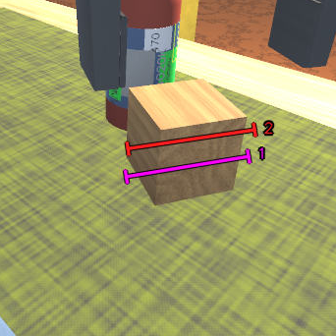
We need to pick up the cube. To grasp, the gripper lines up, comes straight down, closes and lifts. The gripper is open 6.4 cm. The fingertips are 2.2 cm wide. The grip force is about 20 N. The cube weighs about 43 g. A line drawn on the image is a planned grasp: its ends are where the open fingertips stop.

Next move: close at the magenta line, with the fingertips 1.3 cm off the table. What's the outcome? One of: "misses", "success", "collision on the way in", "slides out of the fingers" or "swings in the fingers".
success
